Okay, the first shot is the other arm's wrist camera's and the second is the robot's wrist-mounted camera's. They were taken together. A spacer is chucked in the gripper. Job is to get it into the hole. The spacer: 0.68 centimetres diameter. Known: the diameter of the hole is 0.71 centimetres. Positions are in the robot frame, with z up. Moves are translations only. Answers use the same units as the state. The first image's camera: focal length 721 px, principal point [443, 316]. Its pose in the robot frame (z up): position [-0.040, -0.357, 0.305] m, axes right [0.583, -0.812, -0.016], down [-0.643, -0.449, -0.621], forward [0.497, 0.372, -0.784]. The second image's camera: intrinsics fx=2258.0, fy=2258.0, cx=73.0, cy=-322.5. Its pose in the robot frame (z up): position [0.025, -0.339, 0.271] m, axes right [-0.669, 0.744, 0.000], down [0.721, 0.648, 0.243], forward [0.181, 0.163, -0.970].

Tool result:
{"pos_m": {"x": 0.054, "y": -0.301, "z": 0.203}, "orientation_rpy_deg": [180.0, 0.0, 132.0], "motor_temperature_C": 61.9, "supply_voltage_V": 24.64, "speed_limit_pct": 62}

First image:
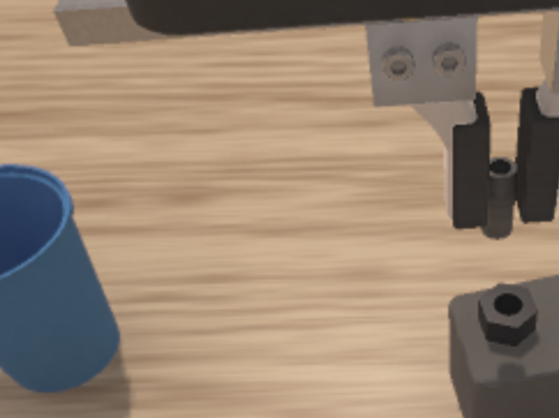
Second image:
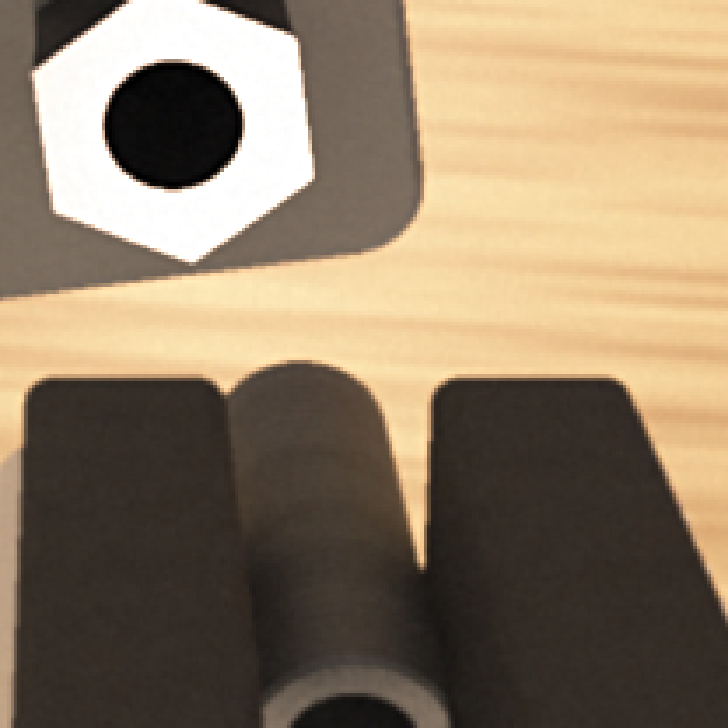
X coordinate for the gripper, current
0.054

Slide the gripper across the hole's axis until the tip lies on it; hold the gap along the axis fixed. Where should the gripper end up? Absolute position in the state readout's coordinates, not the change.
{"x": 0.056, "y": -0.304, "z": 0.203}
